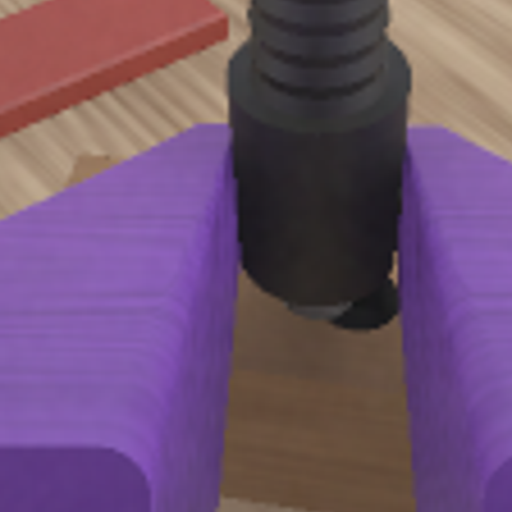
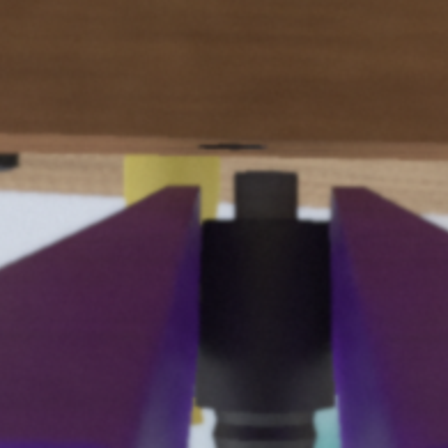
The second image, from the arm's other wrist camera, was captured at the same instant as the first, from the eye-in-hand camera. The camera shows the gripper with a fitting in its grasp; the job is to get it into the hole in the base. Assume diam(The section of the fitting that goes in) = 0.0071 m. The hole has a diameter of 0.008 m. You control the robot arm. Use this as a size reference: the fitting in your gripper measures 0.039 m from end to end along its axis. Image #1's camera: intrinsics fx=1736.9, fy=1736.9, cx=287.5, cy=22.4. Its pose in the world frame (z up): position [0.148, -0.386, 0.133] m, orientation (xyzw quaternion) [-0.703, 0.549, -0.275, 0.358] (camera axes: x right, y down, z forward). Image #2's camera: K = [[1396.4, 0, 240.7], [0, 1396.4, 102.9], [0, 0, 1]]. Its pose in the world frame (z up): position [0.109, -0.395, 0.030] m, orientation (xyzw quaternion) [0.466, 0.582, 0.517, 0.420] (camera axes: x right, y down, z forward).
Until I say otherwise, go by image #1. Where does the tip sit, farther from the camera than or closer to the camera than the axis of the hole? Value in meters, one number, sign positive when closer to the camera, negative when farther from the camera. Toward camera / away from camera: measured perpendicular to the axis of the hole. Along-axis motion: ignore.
0.0021
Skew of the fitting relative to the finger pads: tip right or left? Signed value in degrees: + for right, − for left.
0
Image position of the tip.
(317, 292)
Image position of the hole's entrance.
(358, 299)
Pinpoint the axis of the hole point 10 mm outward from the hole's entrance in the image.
(360, 218)
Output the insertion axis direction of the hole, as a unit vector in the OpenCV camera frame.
[0.01, 0.81, 0.59]
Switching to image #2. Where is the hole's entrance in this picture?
(232, 147)
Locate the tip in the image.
(265, 172)
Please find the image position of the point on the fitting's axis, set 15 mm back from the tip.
(265, 311)
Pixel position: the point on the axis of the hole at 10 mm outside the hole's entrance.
(231, 238)
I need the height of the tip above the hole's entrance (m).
0.0029
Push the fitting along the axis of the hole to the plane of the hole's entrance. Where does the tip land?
(266, 145)
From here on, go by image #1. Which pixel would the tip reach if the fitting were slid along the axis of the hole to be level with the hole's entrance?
(317, 315)
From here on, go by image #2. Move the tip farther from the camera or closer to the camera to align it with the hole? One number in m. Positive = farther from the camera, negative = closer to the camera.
0.0021
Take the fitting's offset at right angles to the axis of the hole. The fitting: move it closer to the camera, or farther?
Farther
